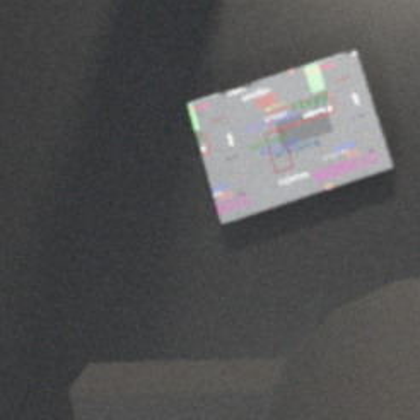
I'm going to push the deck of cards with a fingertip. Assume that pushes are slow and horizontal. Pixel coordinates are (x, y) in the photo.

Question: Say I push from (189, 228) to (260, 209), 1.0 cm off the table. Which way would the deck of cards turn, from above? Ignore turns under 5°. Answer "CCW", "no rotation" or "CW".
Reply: CCW
